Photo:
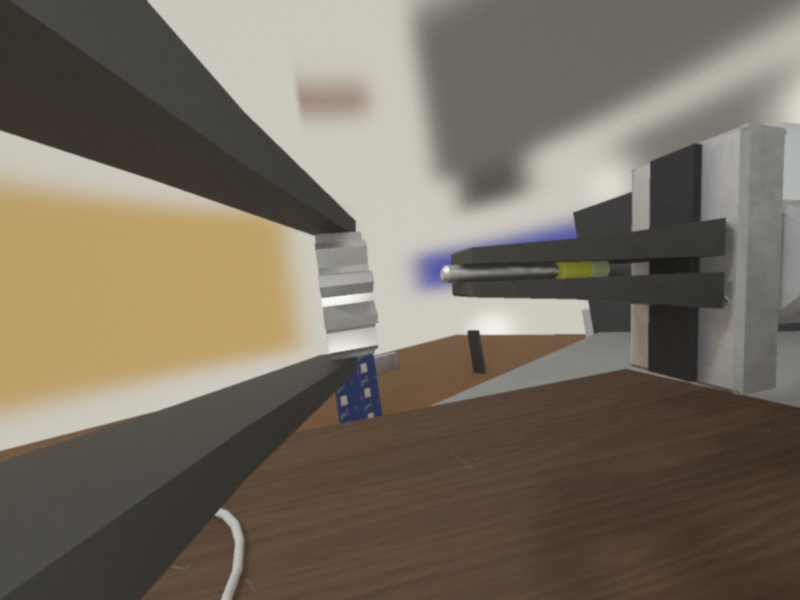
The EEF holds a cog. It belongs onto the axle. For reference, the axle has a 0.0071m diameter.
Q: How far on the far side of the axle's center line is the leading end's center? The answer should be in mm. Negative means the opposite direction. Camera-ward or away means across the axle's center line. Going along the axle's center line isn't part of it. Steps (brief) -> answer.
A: Leading end at [366, 293], axle at [442, 274]
Gap along the axis ≈ 29.5 mm
Pushed straight on, it lands at [433, 290]
Its miss has a component of 9.4 px to the far side
Scale that way ≈ 0.91 px/mm
Offset = 9.4 / 0.91 = 10.3 mm
So: 10.3
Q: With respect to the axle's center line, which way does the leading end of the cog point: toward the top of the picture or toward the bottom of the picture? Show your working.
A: Leading end at [366, 293]
10 mm back along its center line: [341, 296]
If it were straight, that would be at [341, 294]
The difference has a component of 1.8 px toward the bottom of the picture
At about 2.47 px/mm, that's 1.8 / 2.47 = 0.7 mm
Its tail end leans asin(0.7 / 10) = 4° that way, so its leading end points toward the top of the picture
So: Up
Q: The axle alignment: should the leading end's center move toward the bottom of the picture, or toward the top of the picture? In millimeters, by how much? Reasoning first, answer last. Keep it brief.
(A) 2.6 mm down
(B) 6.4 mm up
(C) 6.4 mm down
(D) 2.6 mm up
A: Leading end at [366, 293], axle at [442, 274]
Gap along the axis ≈ 29.5 mm
Pushed straight on, it lands at [433, 290]
Its miss has a component of 15.2 px toward the bottom of the picture
Scale that way ≈ 2.38 px/mm
Offset = 15.2 / 2.38 = 6.4 mm
So: B
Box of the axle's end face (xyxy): [440, 269, 444, 279]
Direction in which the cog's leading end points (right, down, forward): [0.96, -0.13, 0.24]
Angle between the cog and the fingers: 61°
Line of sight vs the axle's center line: 67°
